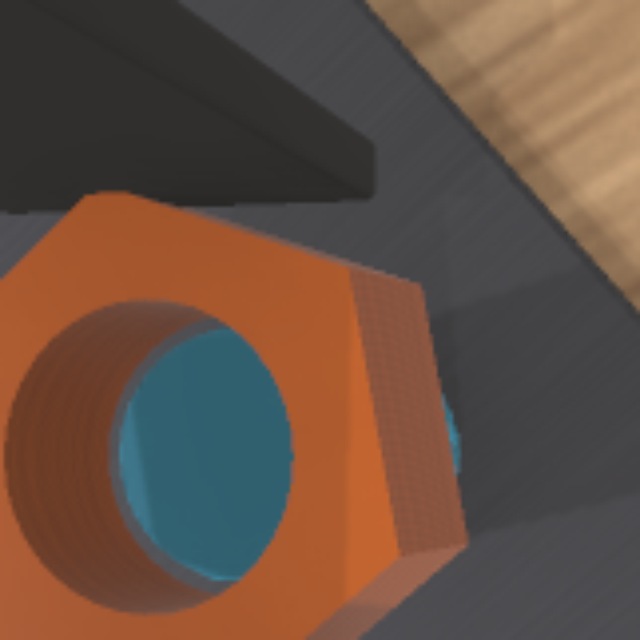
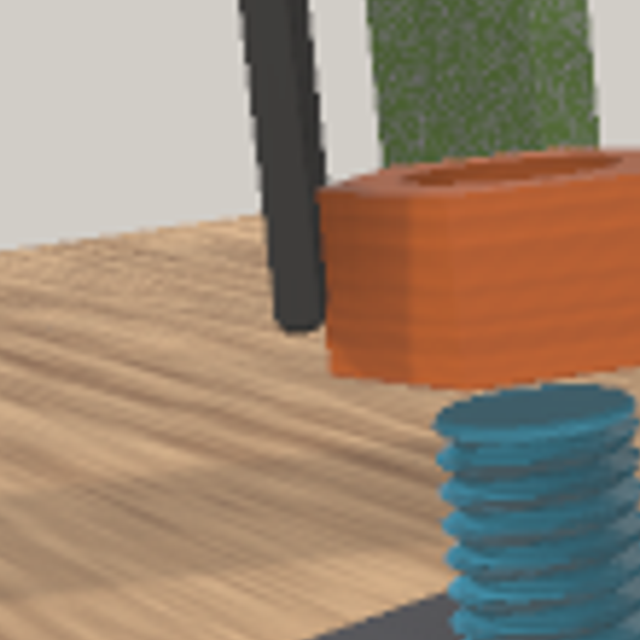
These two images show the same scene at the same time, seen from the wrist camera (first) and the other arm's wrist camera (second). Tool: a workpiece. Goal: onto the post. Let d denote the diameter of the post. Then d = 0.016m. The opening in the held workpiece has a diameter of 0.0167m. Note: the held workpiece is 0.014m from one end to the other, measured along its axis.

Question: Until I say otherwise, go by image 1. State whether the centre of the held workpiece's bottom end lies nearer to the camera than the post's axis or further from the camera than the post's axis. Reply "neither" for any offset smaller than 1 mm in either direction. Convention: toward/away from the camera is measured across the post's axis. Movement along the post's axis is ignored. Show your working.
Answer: Image 1: leading end at (237, 455), post at (230, 453)
Image 2: leading end at (529, 350), post at (534, 404)
Let g be the gap along the axis, d the offset away from image 1's camera, and s the offset downward in image 1
s ≈ 0.1 mm
In image 1 it looks -0.4 mm out along the axis: 0.36 g + 0.93 d = -0.4
In image 2 it looks 4.1 mm out along the axis: 0.98 g + 0.2 d - 0.01 s = 4.1
Solving: g = 4.6 mm, d = -2.2 mm
Final answer: Nearer
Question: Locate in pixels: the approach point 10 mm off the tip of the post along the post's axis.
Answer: (166, 453)
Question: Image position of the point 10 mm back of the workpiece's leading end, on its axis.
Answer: (170, 456)
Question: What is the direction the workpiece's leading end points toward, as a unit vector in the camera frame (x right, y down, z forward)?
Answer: [0.40, -0.01, 0.92]
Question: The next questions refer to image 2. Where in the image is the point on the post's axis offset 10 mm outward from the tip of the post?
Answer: (523, 274)
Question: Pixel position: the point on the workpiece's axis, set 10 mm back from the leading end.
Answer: (516, 217)
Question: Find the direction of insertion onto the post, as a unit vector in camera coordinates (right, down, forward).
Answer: [0.08, 0.99, 0.13]
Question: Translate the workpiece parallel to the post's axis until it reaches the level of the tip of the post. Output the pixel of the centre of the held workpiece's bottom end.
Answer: (534, 410)
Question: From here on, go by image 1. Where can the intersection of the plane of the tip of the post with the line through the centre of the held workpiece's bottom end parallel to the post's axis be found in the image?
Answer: (264, 455)
